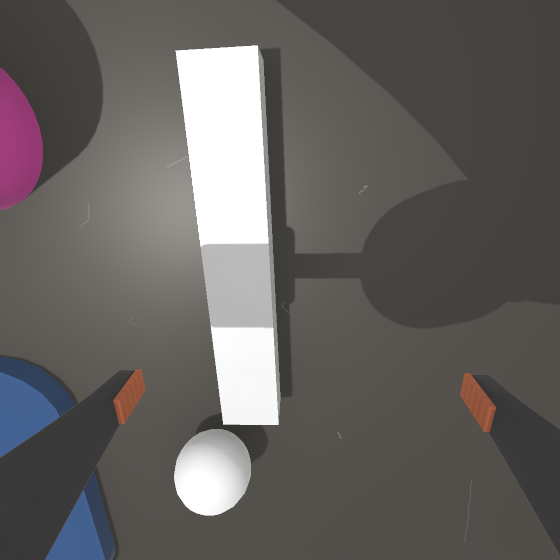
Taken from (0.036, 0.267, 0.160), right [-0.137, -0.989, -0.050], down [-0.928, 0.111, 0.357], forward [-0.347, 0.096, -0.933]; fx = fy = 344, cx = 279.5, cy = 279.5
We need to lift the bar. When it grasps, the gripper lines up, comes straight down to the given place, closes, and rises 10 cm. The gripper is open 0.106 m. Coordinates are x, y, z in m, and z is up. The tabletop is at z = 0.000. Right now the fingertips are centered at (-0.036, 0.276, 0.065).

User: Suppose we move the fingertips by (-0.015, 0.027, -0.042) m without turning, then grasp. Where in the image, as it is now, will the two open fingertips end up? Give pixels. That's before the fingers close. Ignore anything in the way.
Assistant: (135, 354) and (359, 356)

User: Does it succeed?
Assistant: No
